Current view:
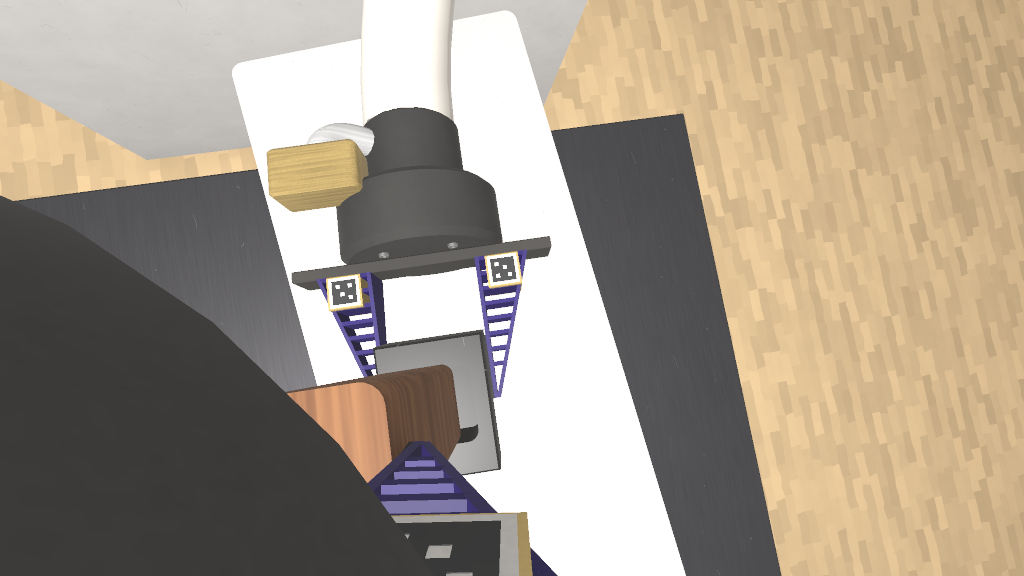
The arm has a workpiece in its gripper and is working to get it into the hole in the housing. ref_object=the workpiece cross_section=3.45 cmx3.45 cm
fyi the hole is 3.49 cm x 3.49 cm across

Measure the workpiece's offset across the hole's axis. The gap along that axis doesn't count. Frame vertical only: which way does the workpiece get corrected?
Toward the bottom
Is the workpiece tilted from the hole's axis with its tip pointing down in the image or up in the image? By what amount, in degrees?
5.1 degrees down
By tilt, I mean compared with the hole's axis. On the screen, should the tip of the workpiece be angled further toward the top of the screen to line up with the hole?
Yes
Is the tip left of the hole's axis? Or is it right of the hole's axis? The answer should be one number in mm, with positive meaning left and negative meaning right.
6.9
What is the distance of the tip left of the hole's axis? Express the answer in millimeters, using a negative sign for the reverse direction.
6.9
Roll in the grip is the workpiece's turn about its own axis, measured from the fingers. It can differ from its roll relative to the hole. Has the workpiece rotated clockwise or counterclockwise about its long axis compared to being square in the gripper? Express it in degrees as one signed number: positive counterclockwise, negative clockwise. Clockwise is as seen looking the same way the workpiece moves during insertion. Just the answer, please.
7.4
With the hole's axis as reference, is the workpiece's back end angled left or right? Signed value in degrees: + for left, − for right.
0.7
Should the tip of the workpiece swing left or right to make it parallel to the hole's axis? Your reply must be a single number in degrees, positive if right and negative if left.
-0.7
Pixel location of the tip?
(417, 408)
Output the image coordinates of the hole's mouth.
(436, 407)
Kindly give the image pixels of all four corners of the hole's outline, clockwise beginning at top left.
(393, 375), (469, 364), (480, 440), (404, 452)
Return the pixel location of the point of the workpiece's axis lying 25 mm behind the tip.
(405, 416)
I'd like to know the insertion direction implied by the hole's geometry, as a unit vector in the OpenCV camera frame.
[-0.03, 0.04, 1.00]
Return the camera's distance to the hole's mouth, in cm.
22.5 cm
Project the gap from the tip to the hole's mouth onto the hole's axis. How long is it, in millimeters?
Unclear from nearly end-on: probably 0 to 15 mm. A side view would help.
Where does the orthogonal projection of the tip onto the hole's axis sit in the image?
(433, 413)
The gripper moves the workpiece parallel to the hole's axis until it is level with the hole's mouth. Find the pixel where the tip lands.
(421, 403)
